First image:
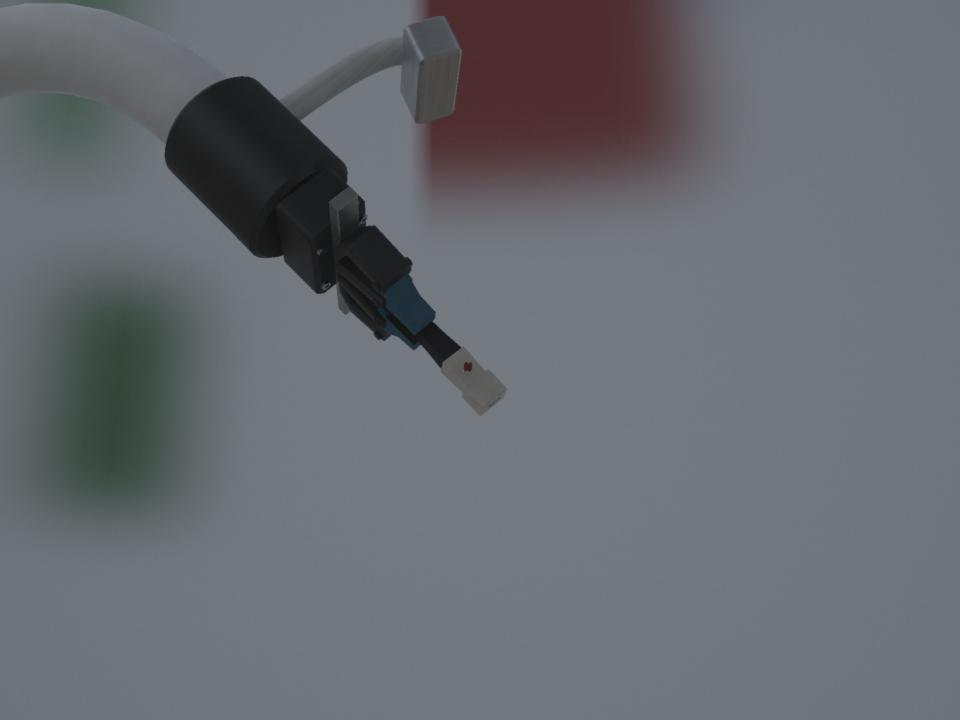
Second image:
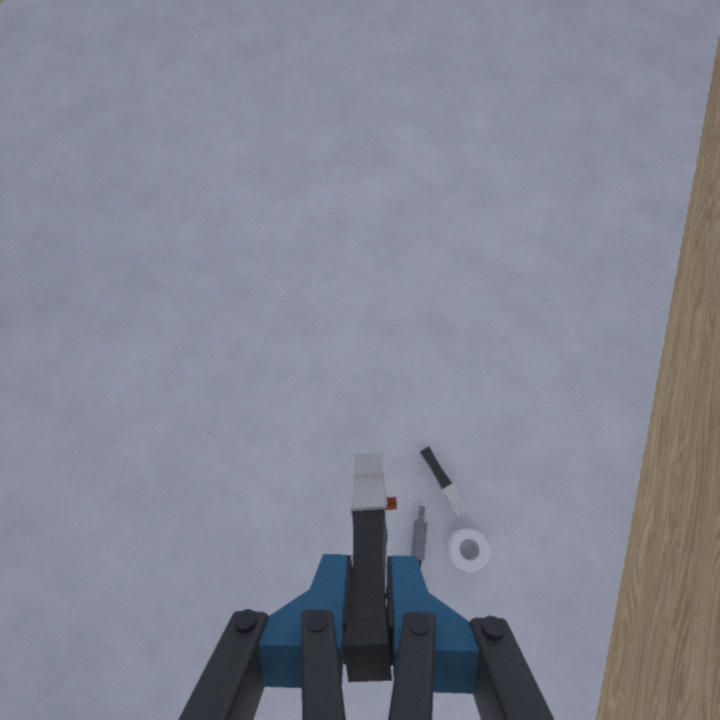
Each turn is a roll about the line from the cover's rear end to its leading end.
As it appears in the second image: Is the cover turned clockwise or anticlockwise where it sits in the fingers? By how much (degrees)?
Anticlockwise, 5 degrees
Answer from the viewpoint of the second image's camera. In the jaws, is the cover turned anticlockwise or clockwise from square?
Anticlockwise
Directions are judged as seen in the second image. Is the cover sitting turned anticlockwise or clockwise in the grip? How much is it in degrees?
Anticlockwise, 5 degrees
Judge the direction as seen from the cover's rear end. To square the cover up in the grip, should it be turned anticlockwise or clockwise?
Clockwise
